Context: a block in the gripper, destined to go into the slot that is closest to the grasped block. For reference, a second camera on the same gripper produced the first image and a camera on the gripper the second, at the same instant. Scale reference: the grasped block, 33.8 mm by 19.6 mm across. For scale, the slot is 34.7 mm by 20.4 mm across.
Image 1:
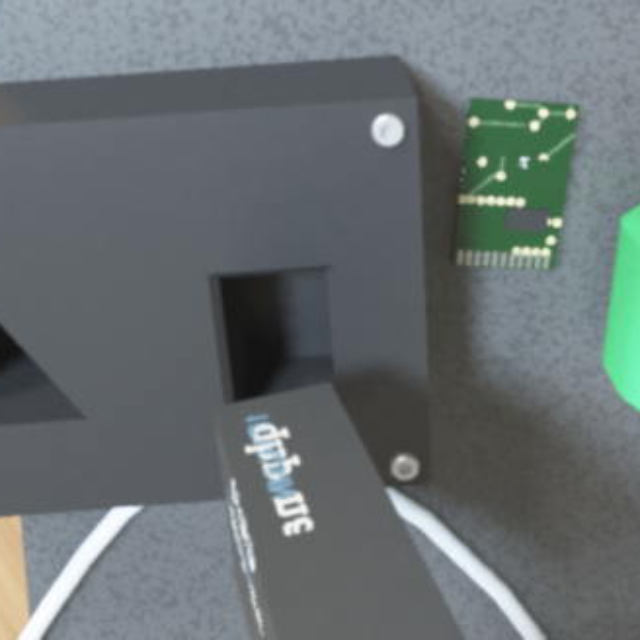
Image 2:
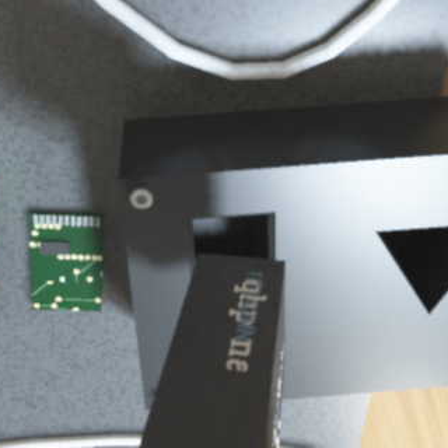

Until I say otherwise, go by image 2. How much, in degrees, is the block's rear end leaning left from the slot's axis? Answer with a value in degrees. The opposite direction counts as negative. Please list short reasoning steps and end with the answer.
Tip at (242, 314)
30 mm back along its center line: (223, 423)
If it were straight, that would be at (263, 424)
The difference has a component of 39.3 px left
At about 5.18 px/mm, that's 39.3 / 5.18 = 7.6 mm
Its rear end leans asin(7.6 / 30) = 15° that way, so its tip points right
Answer: 15

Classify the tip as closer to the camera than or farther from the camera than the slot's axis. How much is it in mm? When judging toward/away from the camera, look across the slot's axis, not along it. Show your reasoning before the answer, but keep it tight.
Image 2: tip at (242, 314), slot at (232, 272)
Image 1: tip at (281, 479), slot at (280, 358)
Let g be the gap along the axis, d the offset away from image 2's camera, and s the offset to the right in image 2
s ≈ 0.6 mm
In image 2 it looks 9.8 mm out along the axis: 0.63 g + 0.78 d = 9.8
In image 1 it looks 20.1 mm out along the axis: 0.52 g - 0.83 d + 0.22 s = 20.1
Solving: g = 25.5 mm, d = -8.1 mm
Answer: 8.1 mm closer
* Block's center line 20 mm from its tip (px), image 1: (311, 562)
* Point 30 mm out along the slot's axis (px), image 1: (273, 456)
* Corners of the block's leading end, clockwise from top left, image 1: (212, 407), (329, 381), (343, 544), (234, 574)
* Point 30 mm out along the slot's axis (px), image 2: (247, 354)
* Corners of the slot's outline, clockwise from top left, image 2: (192, 223), (269, 217), (269, 318), (199, 323)
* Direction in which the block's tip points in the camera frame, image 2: [0.21, -0.41, 0.88]
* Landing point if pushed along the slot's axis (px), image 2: (230, 248)
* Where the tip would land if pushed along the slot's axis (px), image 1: (285, 394)
